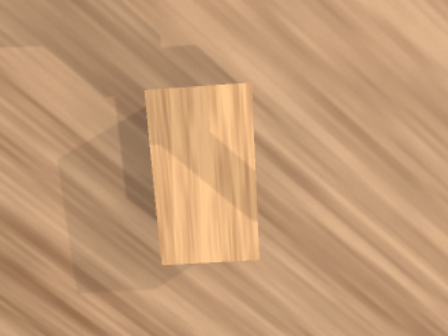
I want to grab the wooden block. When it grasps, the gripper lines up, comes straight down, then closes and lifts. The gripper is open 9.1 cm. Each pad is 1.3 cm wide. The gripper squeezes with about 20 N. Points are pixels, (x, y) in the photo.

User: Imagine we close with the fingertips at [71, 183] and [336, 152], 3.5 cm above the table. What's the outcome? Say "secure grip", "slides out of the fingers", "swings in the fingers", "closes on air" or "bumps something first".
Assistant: secure grip
